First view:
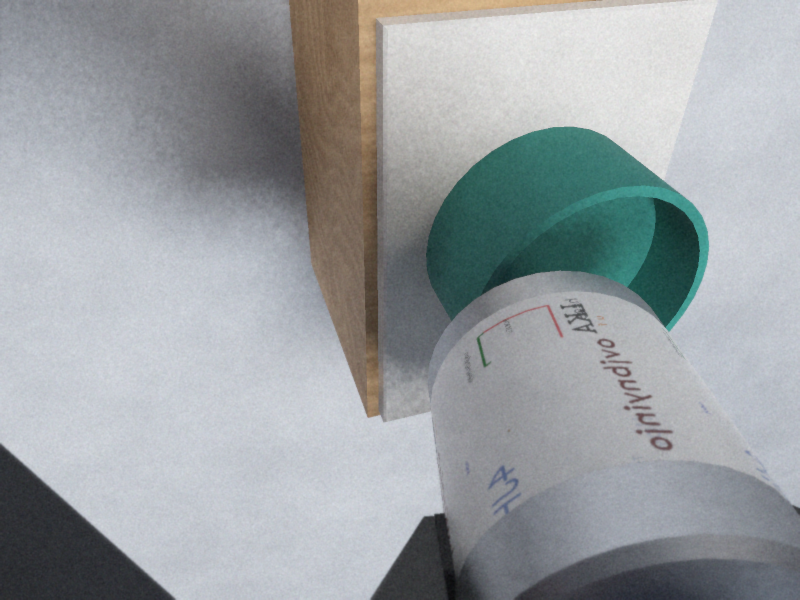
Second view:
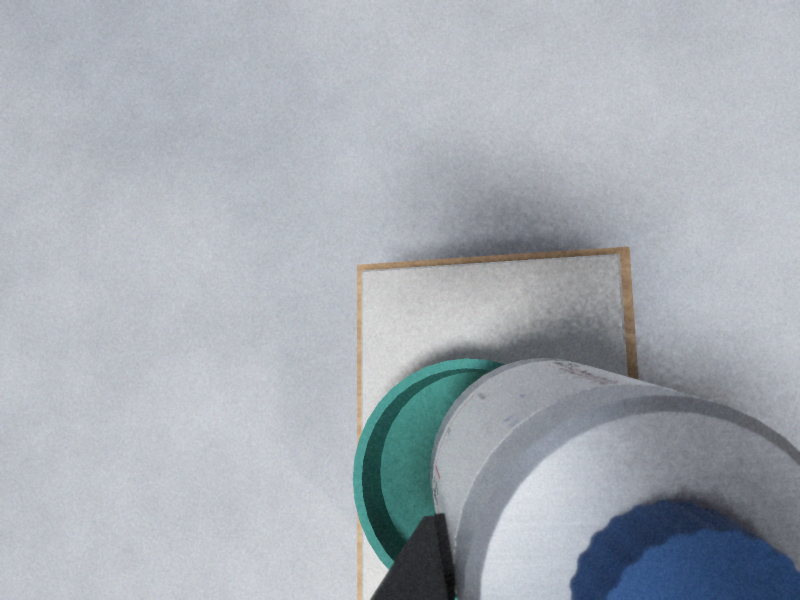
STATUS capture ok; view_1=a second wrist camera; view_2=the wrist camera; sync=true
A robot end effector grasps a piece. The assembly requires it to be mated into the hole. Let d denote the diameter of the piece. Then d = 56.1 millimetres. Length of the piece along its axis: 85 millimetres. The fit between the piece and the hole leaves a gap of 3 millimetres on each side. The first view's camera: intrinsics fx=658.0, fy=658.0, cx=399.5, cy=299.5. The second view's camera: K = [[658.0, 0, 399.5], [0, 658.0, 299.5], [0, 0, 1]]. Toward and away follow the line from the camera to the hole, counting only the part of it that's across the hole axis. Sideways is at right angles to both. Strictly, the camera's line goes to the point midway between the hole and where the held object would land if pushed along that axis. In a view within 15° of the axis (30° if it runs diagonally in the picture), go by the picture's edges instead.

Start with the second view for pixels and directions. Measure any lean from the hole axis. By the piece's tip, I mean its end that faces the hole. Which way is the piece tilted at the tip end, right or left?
Left
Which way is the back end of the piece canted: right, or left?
It's canted right.
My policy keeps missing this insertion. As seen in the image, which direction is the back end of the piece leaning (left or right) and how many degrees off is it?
Right, 16 degrees
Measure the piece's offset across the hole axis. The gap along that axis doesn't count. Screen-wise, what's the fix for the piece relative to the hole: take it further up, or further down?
Take it further down on the screen.
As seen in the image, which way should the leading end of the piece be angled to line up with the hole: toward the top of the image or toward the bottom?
bottom
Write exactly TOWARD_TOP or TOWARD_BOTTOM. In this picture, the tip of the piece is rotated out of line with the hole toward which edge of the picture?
TOWARD_TOP
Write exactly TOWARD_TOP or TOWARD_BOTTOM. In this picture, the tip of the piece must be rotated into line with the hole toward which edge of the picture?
TOWARD_BOTTOM
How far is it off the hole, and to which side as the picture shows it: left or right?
21 mm to the right
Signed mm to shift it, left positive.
21 mm
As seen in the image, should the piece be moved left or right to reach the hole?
Left
